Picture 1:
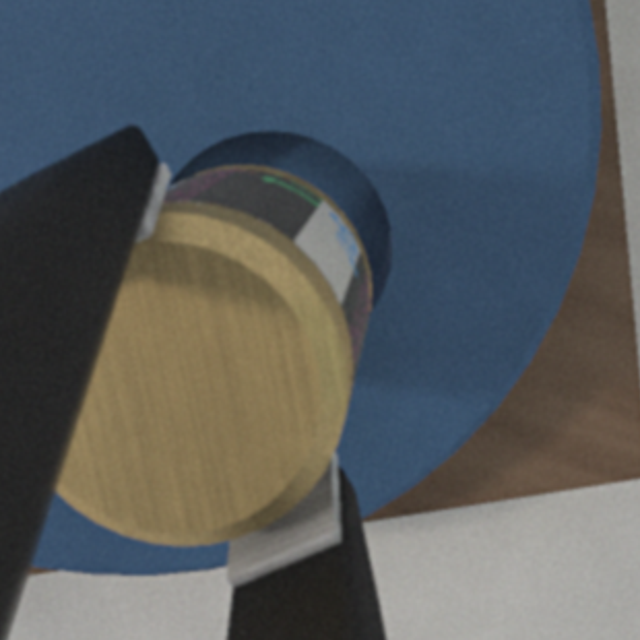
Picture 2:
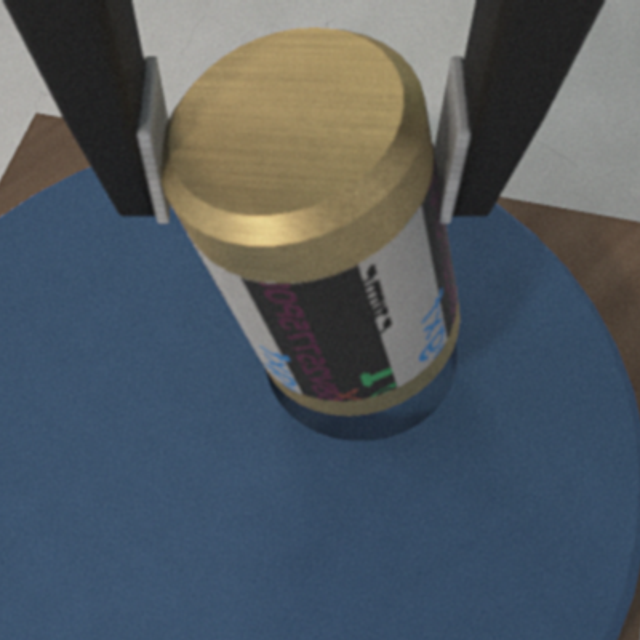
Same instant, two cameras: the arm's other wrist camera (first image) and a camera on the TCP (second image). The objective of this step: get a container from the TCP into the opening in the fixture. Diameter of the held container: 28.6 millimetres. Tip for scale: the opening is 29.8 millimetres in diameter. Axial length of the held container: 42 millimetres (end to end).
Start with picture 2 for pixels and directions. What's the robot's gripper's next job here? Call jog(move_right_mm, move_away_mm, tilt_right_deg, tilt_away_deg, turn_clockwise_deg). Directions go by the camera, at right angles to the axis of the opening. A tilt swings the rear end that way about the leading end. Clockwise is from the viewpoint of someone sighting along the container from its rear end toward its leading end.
jog(0.0, 2.4, 10, 0, 0)
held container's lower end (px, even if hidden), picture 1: (249, 286)
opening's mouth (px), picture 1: (272, 249)
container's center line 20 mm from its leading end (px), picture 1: (218, 327)
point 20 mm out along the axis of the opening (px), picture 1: (262, 309)
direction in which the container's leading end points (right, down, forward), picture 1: [0.07, -0.24, 0.97]
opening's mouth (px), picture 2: (360, 353)
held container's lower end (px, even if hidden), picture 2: (360, 331)
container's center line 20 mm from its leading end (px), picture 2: (330, 248)
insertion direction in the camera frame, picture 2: [0.06, 0.42, 0.90]
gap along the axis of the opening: 10.5 mm
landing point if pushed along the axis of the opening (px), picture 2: (360, 366)
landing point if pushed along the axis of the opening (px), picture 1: (255, 257)
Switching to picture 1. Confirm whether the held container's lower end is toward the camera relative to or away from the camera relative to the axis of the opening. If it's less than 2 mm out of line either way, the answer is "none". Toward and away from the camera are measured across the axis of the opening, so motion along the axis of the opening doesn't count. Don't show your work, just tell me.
none
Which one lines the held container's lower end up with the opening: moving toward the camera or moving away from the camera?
toward
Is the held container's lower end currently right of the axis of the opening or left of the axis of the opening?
left
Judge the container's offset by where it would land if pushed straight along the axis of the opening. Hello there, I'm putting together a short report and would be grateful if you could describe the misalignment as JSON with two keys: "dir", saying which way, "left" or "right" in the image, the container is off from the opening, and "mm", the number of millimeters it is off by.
{"dir": "left", "mm": 1.9}
